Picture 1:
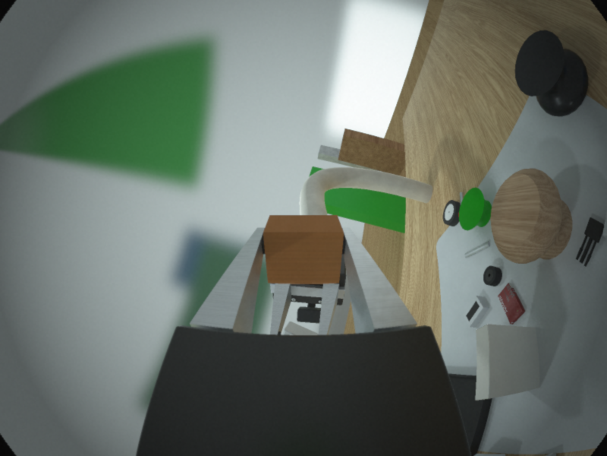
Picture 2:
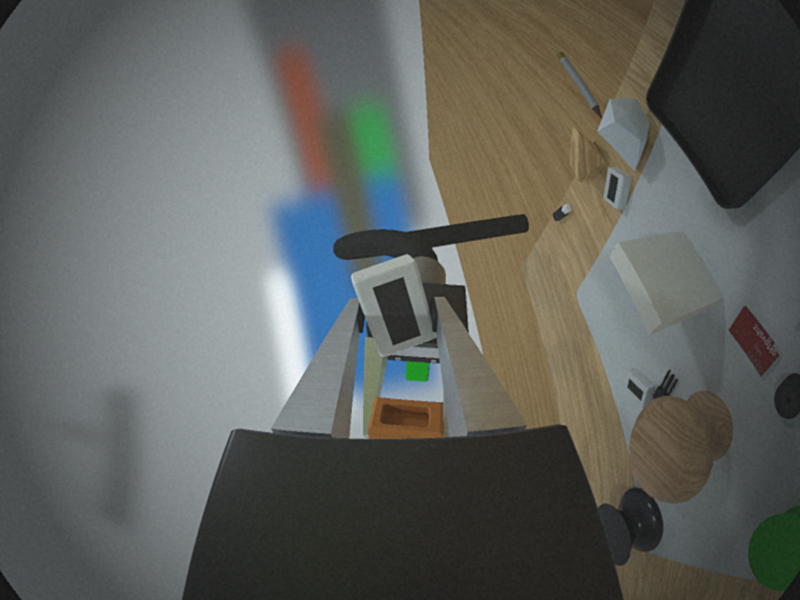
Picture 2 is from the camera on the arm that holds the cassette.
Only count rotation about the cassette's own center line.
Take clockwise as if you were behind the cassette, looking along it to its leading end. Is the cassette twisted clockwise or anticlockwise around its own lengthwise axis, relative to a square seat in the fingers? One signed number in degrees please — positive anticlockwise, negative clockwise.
12

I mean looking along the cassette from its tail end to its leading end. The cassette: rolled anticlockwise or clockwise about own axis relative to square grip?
anticlockwise

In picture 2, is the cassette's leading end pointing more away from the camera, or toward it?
away

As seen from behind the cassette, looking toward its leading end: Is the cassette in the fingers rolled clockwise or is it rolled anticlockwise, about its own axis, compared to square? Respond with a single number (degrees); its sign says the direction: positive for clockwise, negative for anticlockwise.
-12
